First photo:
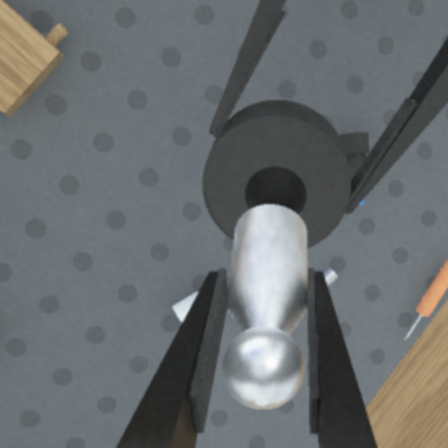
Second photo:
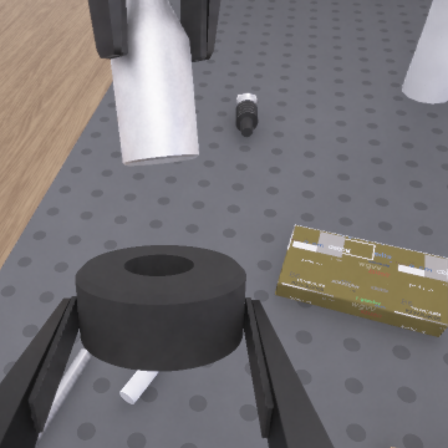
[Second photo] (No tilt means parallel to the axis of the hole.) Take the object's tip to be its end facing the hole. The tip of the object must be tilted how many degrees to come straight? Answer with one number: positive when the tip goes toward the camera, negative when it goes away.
-9°
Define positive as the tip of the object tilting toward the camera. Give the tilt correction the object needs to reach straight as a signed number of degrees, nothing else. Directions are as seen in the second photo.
-9
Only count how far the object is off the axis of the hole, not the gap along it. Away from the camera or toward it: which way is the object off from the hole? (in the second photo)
toward
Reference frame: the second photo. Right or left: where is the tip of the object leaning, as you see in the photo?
right
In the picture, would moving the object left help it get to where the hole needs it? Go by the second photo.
Yes
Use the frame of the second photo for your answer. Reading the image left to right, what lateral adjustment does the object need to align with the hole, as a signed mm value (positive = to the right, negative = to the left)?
-1.1 mm
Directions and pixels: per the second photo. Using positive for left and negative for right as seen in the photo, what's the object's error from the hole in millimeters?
-1.1 mm
